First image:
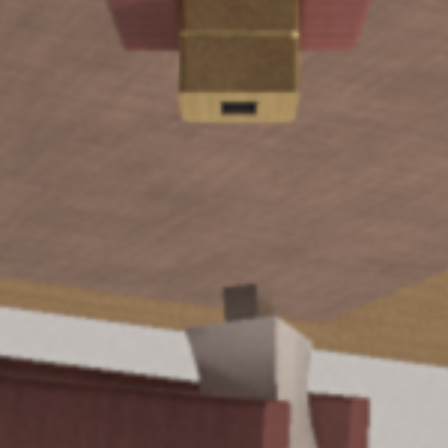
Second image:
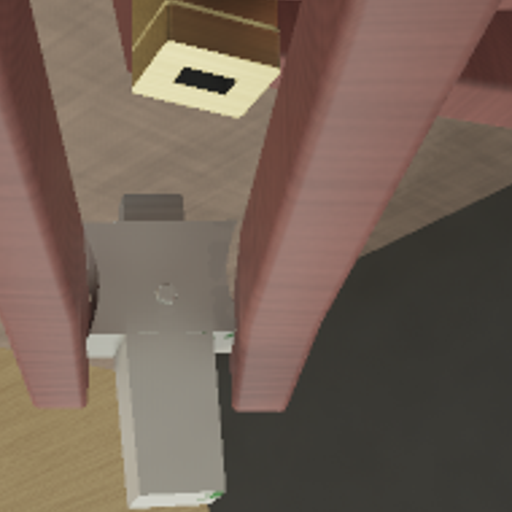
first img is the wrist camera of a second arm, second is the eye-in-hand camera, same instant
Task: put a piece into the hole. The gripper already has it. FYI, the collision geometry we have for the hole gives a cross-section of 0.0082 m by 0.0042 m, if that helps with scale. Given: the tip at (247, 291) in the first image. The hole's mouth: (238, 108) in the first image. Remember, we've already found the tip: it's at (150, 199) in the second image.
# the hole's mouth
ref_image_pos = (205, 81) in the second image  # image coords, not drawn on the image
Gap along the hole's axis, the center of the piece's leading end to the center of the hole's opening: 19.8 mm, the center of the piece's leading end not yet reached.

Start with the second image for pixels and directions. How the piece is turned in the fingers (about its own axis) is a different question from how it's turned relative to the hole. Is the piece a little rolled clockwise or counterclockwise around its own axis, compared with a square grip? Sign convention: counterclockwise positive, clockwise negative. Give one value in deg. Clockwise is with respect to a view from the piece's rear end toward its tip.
-10

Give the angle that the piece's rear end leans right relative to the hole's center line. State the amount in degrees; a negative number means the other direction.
4

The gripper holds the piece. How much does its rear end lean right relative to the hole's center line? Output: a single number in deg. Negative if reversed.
4

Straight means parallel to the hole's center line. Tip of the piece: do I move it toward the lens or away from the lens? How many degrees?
Away from the lens, 7°

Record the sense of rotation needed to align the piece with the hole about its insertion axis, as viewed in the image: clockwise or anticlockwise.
clockwise

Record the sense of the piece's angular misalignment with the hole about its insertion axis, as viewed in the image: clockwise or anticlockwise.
anticlockwise

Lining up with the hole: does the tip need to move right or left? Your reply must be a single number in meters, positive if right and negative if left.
0.0077

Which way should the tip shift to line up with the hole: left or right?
Right

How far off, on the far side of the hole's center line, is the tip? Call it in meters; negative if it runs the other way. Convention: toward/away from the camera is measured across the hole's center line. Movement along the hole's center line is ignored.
-0.0024

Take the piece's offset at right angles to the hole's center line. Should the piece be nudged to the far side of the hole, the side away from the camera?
Yes

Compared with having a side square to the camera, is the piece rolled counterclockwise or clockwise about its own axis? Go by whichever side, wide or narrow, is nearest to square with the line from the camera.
Clockwise

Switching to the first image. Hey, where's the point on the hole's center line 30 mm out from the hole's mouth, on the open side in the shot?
(238, 382)

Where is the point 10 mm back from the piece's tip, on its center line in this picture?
(254, 379)

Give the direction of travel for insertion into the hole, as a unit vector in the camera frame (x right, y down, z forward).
[0.00, -0.97, 0.26]

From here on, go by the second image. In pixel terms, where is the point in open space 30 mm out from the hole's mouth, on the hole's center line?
(209, 276)

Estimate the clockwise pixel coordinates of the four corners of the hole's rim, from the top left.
(184, 66), (238, 79), (225, 95), (172, 82)

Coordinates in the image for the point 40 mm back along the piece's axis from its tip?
(175, 498)

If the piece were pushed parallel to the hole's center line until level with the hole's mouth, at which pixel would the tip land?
(149, 71)

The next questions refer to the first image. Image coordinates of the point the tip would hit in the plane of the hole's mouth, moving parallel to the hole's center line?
(247, 120)

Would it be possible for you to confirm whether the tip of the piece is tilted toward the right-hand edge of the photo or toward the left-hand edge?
It is tilted toward the left-hand edge.

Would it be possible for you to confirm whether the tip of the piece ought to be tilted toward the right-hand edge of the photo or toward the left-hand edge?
It ought to be tilted toward the right-hand edge.

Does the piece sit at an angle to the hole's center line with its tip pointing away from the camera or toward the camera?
Away

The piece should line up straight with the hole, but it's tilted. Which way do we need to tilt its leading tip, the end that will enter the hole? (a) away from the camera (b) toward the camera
b

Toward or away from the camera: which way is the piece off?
Away from the camera

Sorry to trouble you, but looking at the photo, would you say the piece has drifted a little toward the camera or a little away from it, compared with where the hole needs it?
away
